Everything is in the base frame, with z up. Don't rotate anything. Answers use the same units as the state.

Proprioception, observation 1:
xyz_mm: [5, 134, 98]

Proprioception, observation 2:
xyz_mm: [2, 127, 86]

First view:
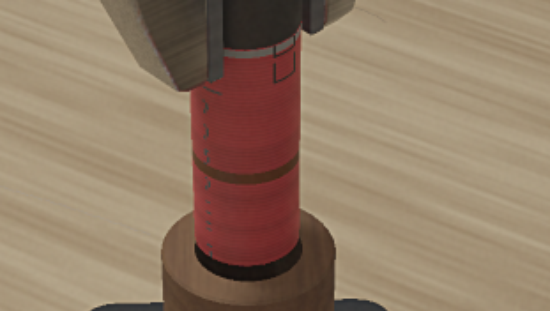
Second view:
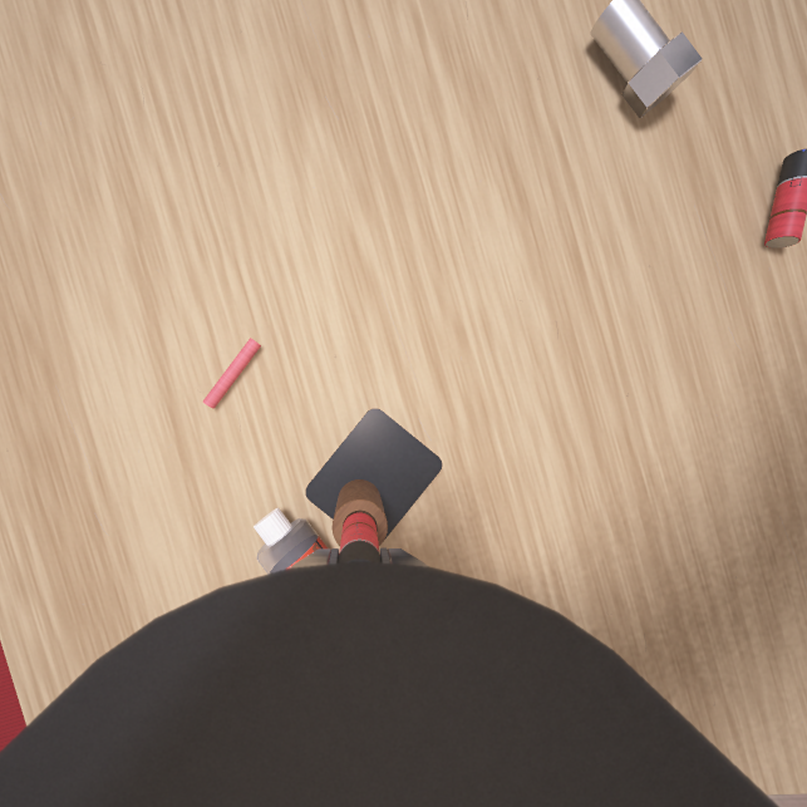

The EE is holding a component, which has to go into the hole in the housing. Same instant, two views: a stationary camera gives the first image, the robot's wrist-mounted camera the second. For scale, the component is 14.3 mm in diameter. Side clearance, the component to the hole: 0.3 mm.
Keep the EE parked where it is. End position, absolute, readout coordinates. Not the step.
[2, 127, 86]
